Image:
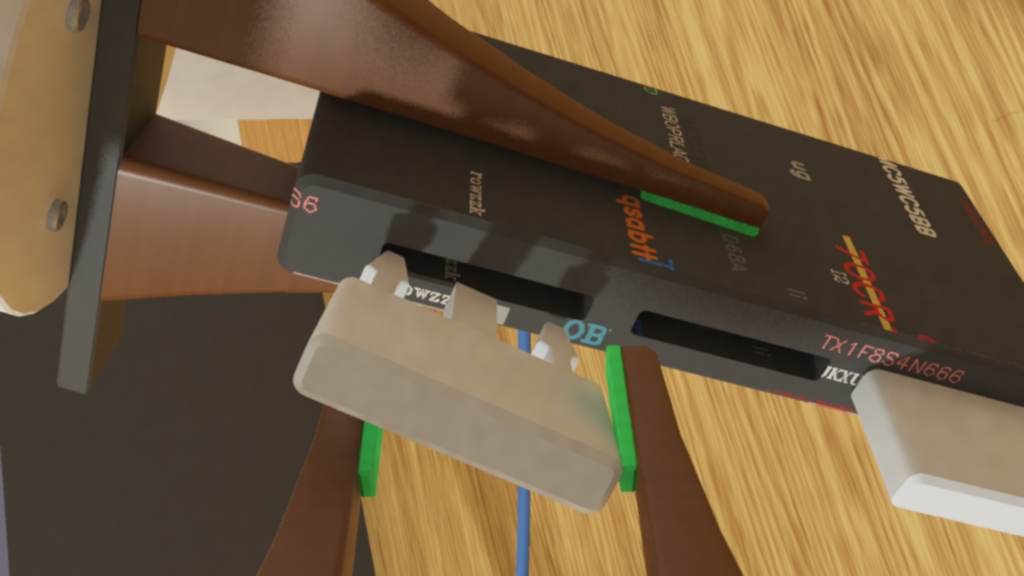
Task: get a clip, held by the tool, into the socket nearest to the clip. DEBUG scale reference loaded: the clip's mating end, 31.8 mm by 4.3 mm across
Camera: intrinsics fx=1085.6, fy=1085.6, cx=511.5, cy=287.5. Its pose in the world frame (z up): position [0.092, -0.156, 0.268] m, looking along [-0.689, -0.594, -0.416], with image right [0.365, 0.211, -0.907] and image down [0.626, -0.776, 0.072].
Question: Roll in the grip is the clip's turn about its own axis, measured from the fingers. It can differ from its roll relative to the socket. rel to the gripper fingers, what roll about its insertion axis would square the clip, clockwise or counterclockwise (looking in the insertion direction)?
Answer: counterclockwise
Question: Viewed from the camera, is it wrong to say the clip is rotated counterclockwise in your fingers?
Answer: Yes
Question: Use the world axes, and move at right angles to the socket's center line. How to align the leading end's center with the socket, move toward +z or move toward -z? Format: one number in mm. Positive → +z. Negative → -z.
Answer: -2.0
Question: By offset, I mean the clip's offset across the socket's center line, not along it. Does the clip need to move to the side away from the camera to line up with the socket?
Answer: No
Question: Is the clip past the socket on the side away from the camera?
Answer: Yes
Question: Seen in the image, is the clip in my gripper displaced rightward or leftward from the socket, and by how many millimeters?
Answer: Leftward, 2.3 mm
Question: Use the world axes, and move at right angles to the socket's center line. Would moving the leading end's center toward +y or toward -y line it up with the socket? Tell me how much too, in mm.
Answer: +y, 1.3 mm
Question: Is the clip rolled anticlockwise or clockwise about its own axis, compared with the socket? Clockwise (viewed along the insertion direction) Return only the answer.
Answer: clockwise
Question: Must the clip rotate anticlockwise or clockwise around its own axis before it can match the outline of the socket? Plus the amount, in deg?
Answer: anticlockwise, 6.5°
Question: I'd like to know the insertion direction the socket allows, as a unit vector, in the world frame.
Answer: [-0.93, 0.00, -0.36]
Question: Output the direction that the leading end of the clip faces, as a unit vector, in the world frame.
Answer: [-0.84, -0.36, -0.41]
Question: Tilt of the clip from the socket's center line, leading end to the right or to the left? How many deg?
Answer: right, 0.8°
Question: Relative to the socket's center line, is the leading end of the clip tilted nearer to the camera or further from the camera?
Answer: further
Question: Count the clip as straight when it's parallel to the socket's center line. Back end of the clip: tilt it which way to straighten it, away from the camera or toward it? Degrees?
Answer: Away from the camera, 21.8°
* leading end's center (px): (470, 302)
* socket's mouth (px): (487, 282)
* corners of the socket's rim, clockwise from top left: (383, 241), (596, 297), (584, 321), (375, 268)
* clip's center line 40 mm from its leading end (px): (461, 407)
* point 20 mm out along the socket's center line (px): (486, 374)
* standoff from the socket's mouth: 3.7 mm
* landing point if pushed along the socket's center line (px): (471, 287)
